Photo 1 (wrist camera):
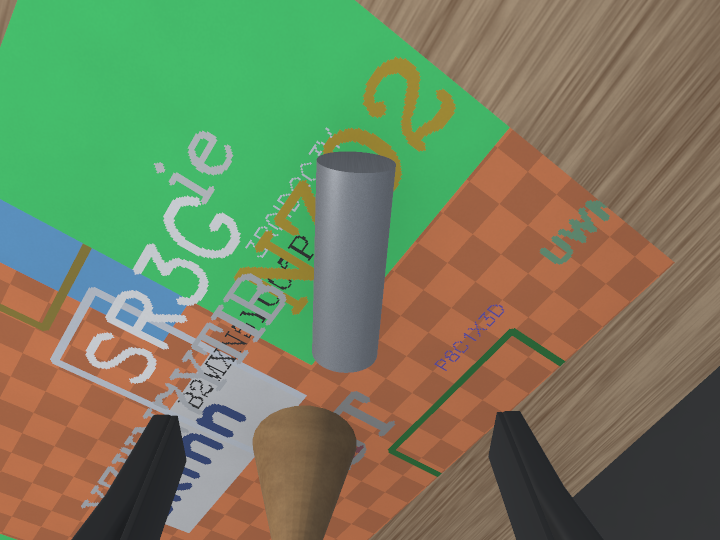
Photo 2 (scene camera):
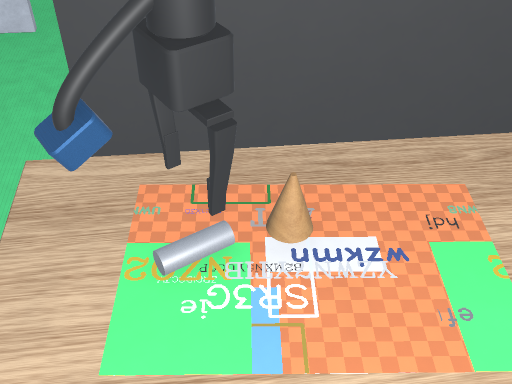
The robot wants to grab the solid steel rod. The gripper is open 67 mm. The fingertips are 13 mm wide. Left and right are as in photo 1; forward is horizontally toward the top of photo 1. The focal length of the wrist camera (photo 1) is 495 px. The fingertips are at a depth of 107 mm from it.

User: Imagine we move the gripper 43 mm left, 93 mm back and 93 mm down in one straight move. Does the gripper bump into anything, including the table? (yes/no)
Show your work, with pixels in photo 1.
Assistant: Path of the gripper's tip: (339, 435) to (250, 433)
Height above the table: 88 mm to -5 mm
After 115 mm, a finger hits the cone at (338, 443).
Answer: yes

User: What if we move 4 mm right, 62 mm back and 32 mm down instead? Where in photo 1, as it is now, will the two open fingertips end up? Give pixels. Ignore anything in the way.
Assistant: (254, 500) and (455, 496)

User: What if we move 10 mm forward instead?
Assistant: (174, 401) and (497, 398)
